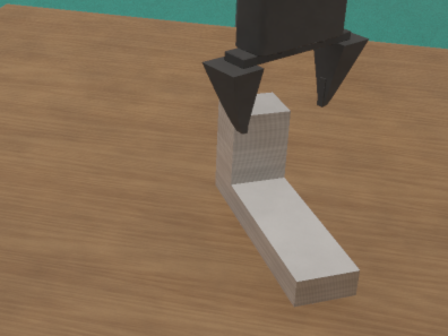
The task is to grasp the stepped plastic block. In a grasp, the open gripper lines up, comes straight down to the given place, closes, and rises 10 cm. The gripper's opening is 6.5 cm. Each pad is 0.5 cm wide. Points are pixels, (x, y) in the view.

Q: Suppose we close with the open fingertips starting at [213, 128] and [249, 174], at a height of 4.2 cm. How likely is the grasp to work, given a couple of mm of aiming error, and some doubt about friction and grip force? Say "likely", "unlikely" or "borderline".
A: likely
